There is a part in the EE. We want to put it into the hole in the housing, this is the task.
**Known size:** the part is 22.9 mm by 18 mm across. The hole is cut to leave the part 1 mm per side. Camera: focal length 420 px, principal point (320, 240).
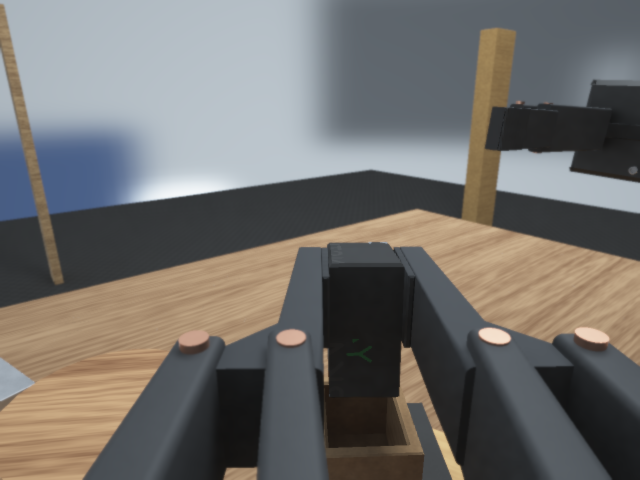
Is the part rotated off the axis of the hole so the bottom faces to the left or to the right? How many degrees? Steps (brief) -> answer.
Bottom at (360, 375)
30 mm back along its center line: (361, 274)
If it were straight, that would be at (362, 277)
The difference has a component of 1.0 px to the left
At about 3.8 px/mm, that's 1.0 / 3.8 = 0.3 mm
Its tail end leans asin(0.3 / 30) = 1° that way, so its bottom points to the right
So: Right, 1°
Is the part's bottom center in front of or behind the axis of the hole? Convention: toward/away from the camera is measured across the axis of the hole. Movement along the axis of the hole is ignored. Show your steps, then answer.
Bottom at (360, 375), hole at (361, 410)
Gap along the axis ≈ 8.3 mm
Pushed straight in, it lands at (359, 399)
Its miss has a component of 10.5 px away from the viewer
Scale that way ≈ 2.39 px/mm
Offset = 10.5 / 2.39 = 4.4 mm
So: Behind
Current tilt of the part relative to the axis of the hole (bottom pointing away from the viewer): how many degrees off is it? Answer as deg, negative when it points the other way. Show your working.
If it were straight, the part would be seen about 54° from end-on
It's seen about 59° from end-on
Its tail end leans 59 - 54 = 5° away from the viewer, so its bottom points toward the viewer
So: -5
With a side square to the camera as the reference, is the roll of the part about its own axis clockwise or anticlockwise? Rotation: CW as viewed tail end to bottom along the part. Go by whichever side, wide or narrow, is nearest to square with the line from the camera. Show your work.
Across its bottom, its midline runs from (331, 375) to (389, 375)
Square to the camera, that would run from (331, 373) to (389, 376)
So it's rolled about 6° anticlockwise
So: Anticlockwise
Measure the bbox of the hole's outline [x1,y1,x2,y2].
[323, 381, 407, 445]
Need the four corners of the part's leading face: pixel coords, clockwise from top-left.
(330, 356), (383, 356), (395, 397), (332, 397)
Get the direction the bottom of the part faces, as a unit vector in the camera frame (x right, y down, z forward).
[0.01, 0.97, 0.23]
